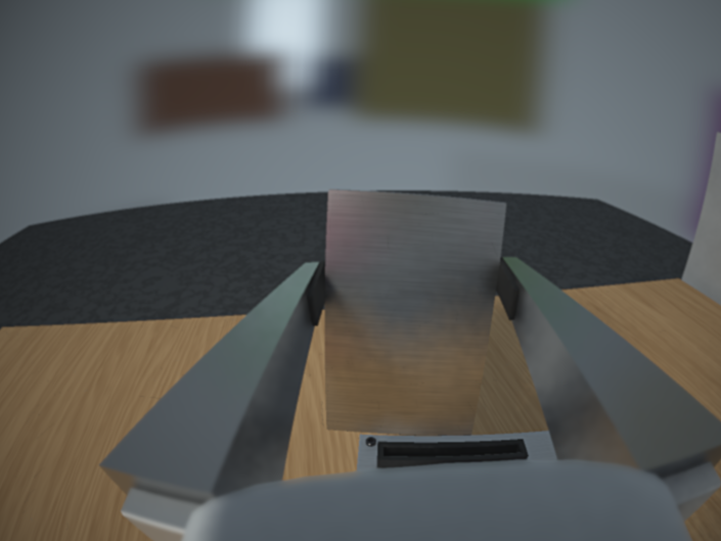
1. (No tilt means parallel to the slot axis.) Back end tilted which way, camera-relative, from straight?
Away from the camera.
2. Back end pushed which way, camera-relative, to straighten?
Toward the camera.
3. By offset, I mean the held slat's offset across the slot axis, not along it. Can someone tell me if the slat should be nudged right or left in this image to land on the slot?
It should be nudged right.
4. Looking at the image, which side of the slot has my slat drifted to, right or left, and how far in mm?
Left, 23.8 mm
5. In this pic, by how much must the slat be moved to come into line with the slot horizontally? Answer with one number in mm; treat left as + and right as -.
-23.8 mm
